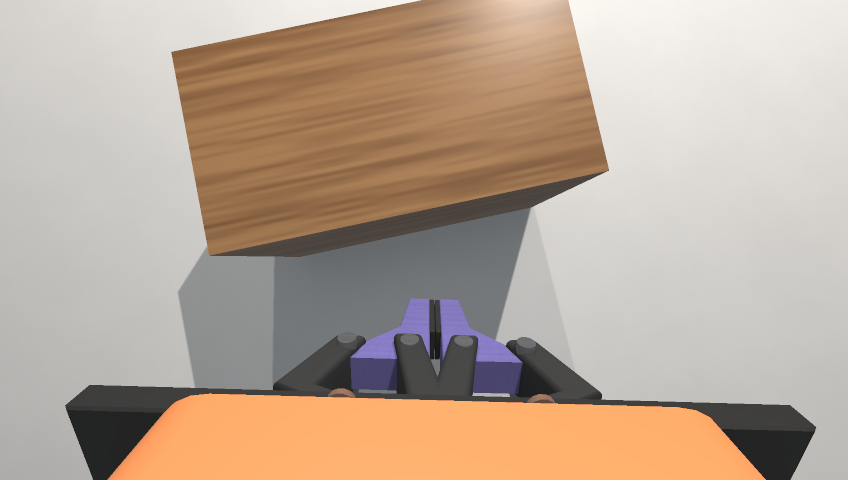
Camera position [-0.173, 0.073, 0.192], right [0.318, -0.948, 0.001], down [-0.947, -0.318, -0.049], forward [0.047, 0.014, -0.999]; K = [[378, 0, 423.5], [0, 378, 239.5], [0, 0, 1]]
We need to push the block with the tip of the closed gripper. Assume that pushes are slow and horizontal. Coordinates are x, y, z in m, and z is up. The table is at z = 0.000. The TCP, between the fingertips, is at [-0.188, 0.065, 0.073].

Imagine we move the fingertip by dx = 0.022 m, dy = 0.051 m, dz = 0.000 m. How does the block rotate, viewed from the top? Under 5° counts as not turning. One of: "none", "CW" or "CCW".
CW

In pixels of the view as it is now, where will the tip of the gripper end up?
[301, 194]

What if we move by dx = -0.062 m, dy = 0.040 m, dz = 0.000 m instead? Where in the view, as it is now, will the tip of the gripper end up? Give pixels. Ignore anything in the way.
[246, 463]

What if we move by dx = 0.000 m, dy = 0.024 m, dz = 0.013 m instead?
[354, 291]
